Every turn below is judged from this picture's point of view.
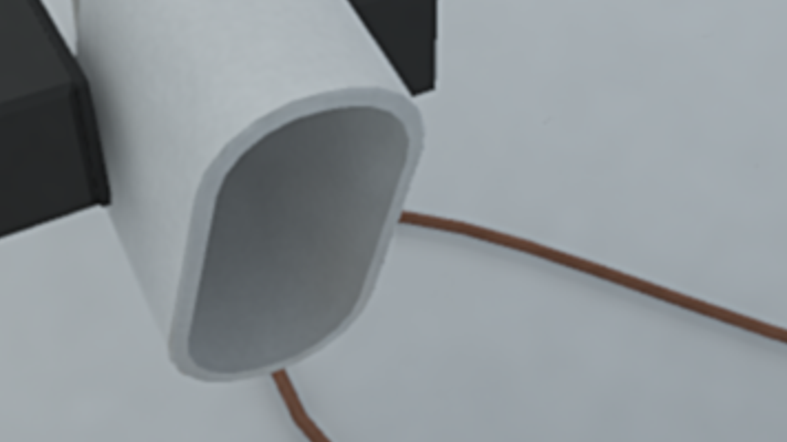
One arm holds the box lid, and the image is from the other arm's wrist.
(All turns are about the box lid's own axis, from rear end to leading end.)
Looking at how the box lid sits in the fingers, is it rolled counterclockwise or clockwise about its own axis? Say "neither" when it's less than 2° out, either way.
clockwise
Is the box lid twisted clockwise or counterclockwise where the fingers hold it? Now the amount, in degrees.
clockwise, 10.2°
